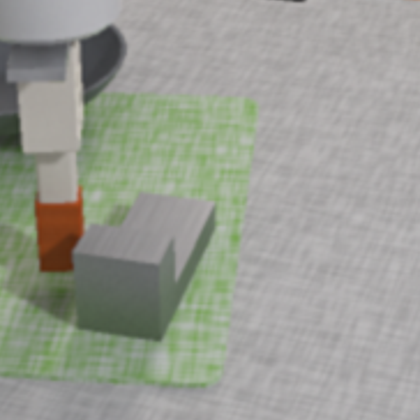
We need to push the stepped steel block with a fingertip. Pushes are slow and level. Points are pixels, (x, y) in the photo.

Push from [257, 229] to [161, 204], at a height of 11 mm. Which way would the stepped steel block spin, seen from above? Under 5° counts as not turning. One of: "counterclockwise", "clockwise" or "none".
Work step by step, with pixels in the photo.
In the photo, it goes mostly left.
The center of mass is at [142, 264]. Projected to the push's height, it's at [143, 269].
The push's line passes above the center of mass.
Pushing left, above the center of mass, turns it counterclockwise.
Answer: counterclockwise
